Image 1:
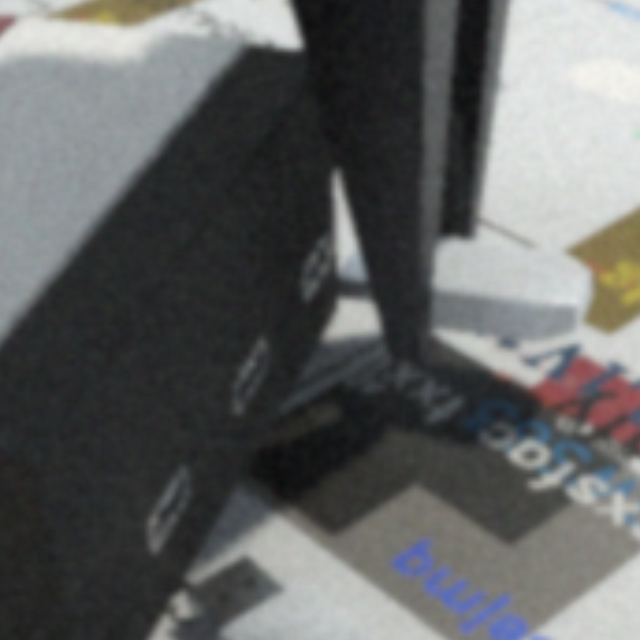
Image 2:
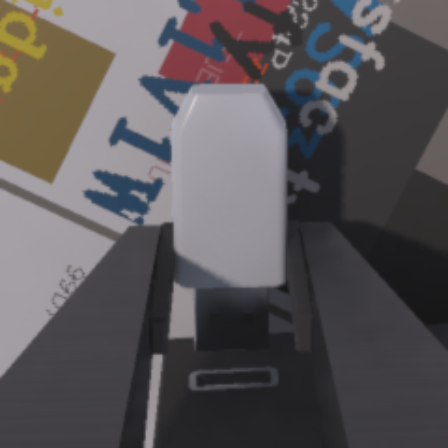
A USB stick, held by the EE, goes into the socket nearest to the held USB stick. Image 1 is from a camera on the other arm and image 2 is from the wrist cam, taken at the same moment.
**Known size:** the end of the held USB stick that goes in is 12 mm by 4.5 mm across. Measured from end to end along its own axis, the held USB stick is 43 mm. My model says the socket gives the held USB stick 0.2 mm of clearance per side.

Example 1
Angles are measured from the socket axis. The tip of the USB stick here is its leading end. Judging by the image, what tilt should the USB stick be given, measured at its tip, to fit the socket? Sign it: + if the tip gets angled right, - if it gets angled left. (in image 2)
2°

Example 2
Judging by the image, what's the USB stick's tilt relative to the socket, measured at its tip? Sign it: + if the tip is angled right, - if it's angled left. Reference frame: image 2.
-2°

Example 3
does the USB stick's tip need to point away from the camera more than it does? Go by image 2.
no

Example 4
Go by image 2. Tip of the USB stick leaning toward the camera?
No

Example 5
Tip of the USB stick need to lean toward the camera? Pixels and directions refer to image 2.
Yes
